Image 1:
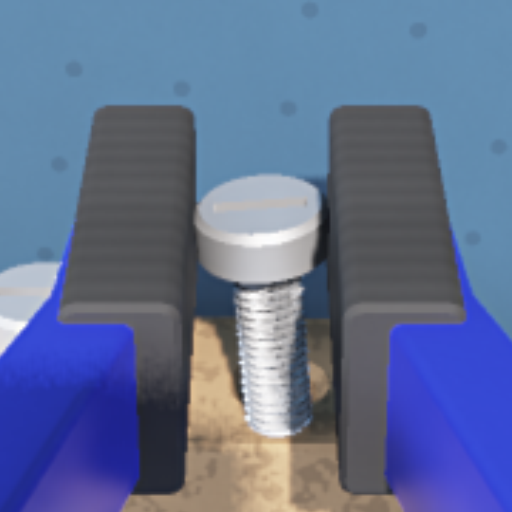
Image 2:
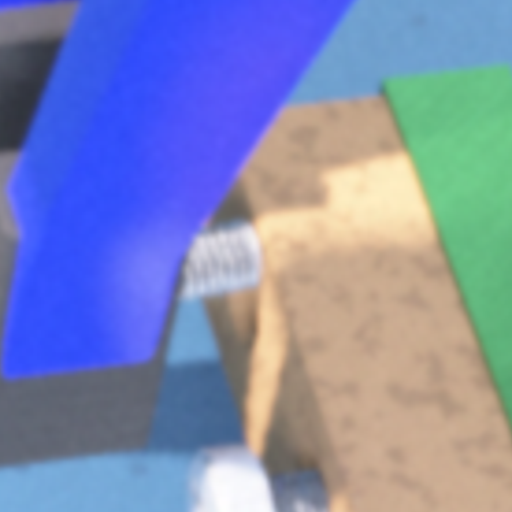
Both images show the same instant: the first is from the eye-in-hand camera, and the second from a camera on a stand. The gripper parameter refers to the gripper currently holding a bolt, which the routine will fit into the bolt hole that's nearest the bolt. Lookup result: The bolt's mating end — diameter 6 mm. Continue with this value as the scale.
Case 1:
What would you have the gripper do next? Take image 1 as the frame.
Swing the bolt's tail end 4° to the right, pivoting on its tip. Move the bolt 6.0 mm further from the camera. Then guide it straight in.
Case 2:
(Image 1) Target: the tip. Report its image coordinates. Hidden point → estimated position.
[279, 418]
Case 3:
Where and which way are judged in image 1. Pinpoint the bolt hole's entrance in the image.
[278, 383]
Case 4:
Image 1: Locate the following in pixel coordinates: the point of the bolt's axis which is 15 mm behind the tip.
[266, 274]
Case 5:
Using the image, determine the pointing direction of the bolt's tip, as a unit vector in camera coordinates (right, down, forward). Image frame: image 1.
[0.08, 0.87, 0.49]
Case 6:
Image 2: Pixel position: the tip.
[249, 253]
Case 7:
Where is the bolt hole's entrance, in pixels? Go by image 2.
[243, 296]
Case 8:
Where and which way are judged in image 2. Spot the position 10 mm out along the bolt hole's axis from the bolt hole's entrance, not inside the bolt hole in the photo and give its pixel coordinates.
[133, 310]
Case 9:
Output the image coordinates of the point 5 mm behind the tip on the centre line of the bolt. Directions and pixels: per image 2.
[195, 263]
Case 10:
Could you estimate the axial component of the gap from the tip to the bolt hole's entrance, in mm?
0.4
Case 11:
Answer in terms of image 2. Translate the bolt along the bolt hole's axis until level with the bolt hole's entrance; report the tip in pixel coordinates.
[253, 252]
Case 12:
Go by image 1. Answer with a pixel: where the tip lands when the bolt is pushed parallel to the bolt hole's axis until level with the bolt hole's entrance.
[279, 421]
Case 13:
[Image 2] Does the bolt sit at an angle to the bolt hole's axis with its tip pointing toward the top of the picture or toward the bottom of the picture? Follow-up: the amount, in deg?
3° up
